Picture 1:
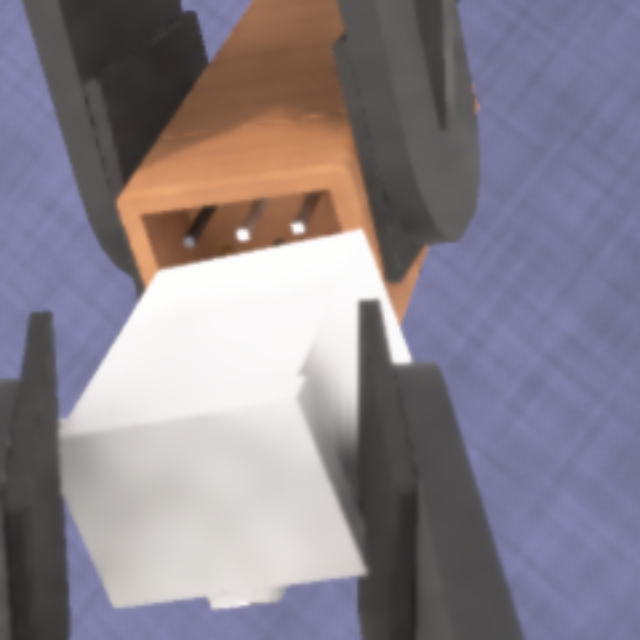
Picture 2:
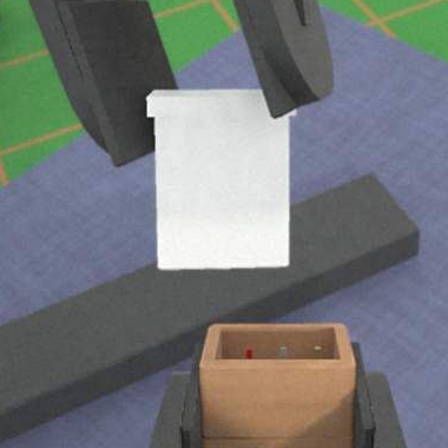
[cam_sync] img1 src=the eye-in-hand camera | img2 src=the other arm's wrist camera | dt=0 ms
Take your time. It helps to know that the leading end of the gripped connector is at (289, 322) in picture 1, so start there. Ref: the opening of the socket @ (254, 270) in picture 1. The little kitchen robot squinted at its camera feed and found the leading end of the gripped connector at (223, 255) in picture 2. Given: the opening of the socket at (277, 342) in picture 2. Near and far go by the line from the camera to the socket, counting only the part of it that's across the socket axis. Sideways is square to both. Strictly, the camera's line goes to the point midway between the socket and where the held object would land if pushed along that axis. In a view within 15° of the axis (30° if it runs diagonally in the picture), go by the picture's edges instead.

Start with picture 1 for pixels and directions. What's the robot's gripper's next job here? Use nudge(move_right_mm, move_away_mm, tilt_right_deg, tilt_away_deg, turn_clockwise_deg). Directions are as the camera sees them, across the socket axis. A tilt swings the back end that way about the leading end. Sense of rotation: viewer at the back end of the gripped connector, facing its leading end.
nudge(-3.6, 5.7, 1, 1, 5)

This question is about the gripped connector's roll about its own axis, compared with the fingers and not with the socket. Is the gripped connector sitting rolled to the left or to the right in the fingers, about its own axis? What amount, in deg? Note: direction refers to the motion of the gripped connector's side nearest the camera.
20 degrees left
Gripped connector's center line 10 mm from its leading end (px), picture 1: (245, 413)
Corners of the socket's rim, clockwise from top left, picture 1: (139, 214), (329, 188), (371, 327), (184, 347)
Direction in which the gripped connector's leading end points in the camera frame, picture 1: [0.24, -0.35, 0.90]
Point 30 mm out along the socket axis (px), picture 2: (277, 93)
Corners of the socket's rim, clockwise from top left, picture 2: (221, 327), (334, 327), (340, 359), (214, 359)
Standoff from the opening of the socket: 11.3 mm
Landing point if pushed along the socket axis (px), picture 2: (224, 349)
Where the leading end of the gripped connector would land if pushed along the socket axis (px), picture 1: (330, 232)

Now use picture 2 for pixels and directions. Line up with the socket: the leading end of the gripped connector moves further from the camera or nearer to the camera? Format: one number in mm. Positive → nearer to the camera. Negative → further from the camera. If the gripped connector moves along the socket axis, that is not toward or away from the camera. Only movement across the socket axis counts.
-2.0
